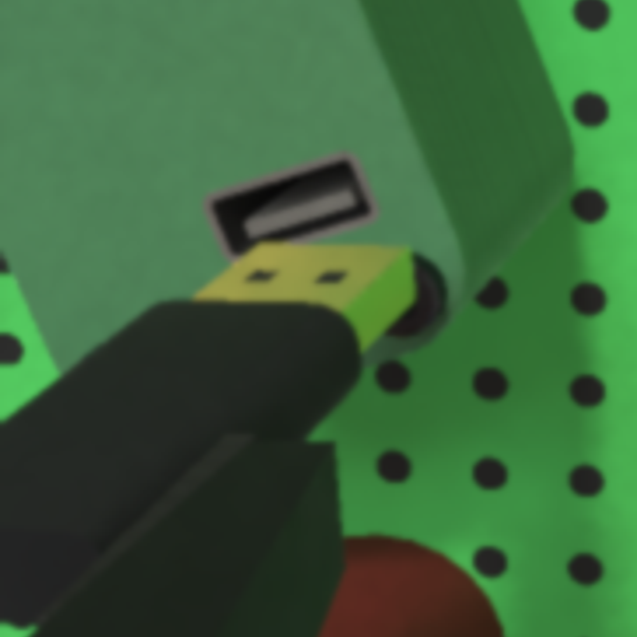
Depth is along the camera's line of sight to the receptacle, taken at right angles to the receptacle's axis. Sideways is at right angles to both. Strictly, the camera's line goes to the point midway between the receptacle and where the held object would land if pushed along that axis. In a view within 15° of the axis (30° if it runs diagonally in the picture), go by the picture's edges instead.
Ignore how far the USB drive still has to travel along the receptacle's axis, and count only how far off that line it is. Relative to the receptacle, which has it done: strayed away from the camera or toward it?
toward

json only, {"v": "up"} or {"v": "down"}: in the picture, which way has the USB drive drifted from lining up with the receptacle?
{"v": "down"}

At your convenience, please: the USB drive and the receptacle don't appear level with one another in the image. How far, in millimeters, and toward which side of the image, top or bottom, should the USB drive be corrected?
Toward the top, 6 mm

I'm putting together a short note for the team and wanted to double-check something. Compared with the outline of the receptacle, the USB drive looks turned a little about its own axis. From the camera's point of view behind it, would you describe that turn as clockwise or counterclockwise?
Clockwise

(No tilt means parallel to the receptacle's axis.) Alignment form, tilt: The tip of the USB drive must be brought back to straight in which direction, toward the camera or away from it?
The tip must be brought back 3° away from the camera.

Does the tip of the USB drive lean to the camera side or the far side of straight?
It leans to the camera side, by 3°.

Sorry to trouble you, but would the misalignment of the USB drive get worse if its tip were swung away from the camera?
No
